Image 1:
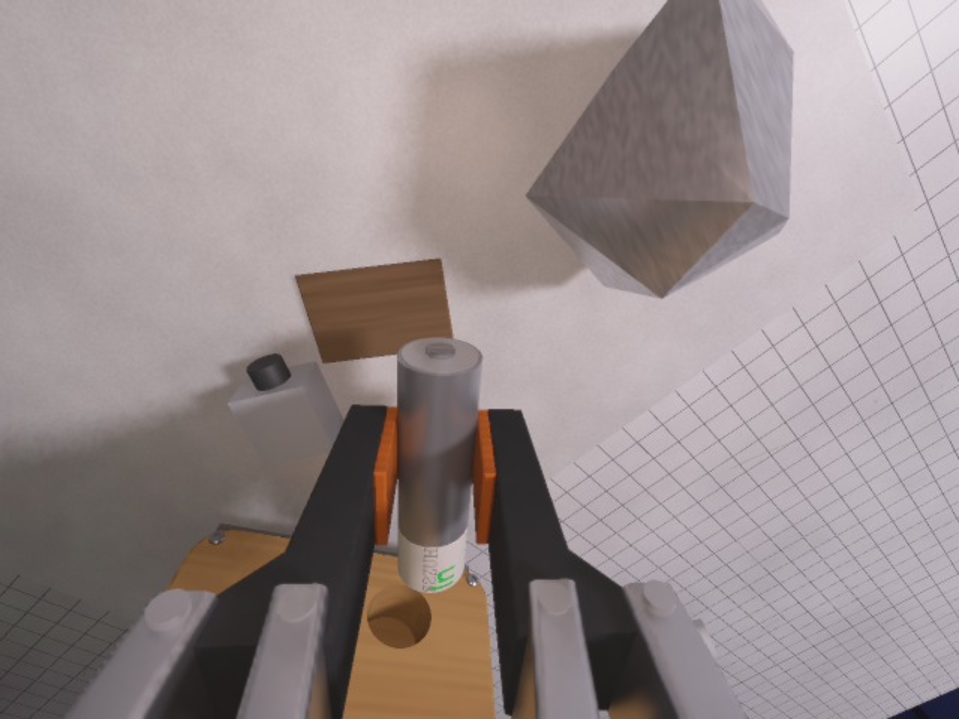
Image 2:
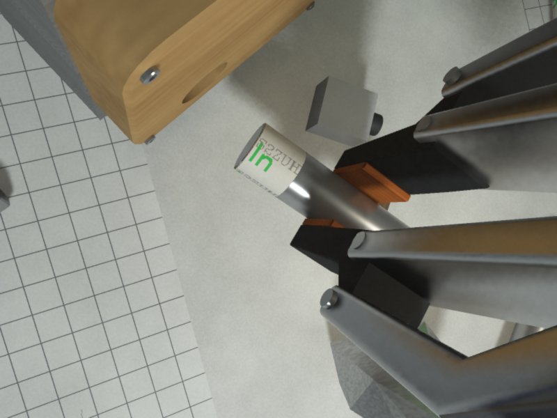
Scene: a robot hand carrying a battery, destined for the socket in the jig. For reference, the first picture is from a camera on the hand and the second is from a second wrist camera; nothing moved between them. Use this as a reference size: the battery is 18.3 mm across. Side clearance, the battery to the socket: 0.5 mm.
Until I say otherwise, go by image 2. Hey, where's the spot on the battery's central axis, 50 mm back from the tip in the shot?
(363,225)

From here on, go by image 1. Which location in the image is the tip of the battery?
(431,563)

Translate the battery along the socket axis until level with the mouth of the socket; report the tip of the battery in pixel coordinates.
(408,615)

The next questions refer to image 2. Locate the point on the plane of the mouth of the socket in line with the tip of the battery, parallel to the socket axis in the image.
(198,88)

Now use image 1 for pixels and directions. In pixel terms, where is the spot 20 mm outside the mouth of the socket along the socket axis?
(418,571)

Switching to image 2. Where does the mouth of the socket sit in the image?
(204,83)

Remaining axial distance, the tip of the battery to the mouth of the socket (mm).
24 mm

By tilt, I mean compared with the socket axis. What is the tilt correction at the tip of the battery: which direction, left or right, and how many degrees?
Right, 14°

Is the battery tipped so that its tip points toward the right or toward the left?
Its tip points toward the left.

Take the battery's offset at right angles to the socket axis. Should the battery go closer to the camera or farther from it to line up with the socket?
Farther

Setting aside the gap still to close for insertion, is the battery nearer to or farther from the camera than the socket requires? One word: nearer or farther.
nearer

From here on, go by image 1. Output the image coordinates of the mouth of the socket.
(399,614)

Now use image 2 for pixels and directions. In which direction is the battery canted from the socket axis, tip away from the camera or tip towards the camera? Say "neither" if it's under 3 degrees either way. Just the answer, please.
Towards

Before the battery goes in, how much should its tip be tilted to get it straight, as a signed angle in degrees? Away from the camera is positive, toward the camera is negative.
+6°

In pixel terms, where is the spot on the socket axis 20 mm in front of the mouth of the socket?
(246,131)

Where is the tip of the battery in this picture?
(248,145)

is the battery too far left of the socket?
yes

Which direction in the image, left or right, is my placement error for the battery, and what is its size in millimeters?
Left, 2 mm

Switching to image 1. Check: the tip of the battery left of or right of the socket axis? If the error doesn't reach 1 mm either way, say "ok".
Right

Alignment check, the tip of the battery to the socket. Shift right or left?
Left
